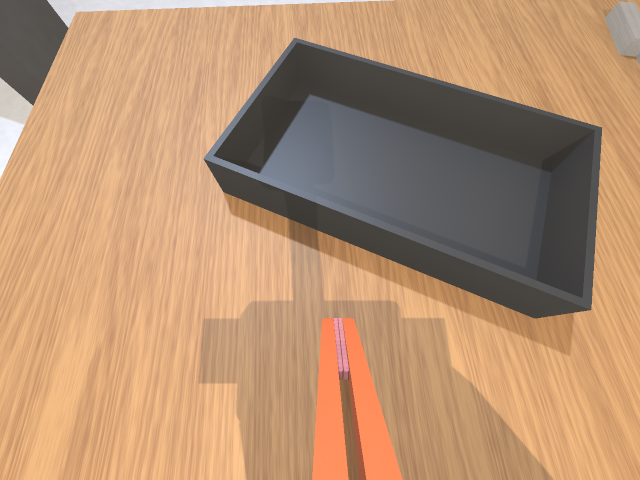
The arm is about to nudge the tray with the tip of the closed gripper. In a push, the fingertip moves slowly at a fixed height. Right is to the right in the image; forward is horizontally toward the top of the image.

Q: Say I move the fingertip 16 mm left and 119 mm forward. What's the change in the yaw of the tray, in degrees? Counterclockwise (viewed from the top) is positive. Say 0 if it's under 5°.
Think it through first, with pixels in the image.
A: The push goes from (337, 321) to (311, 144).
In the image, it goes mostly up.
The center of mass is at (397, 168).
The push's line passes left of the center of mass.
Pushing up, left of the center of mass, turns it clockwise.
Answer: -27

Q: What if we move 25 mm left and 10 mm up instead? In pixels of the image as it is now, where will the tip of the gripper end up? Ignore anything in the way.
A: (288, 319)

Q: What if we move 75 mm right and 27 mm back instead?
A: (489, 377)
